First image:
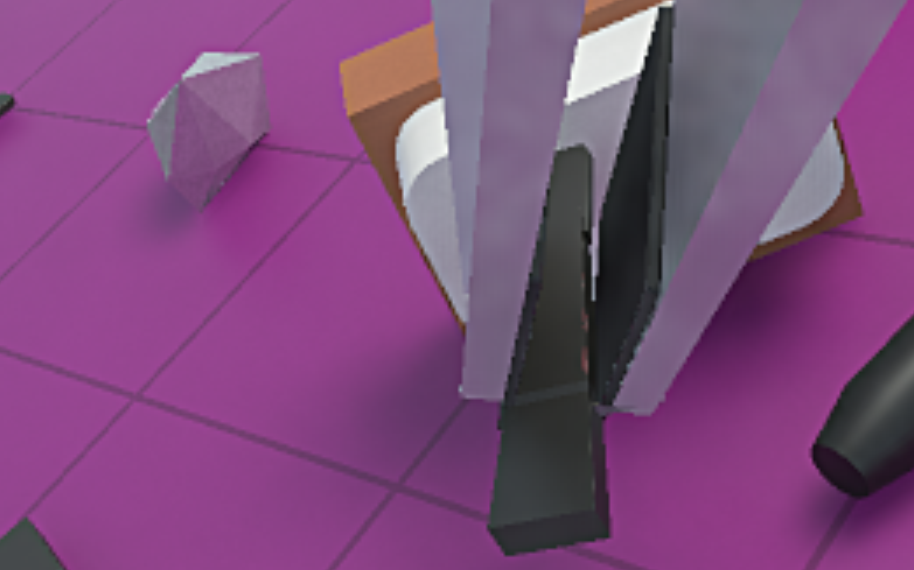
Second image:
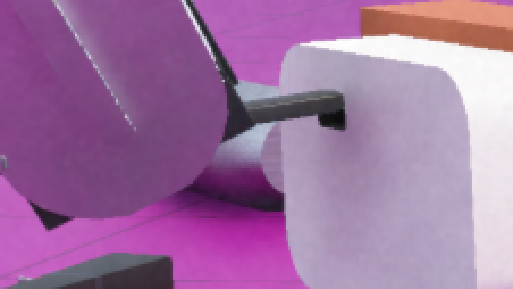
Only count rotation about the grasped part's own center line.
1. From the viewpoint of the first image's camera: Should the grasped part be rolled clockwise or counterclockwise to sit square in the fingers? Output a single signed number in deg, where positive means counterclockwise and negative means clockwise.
-26.7
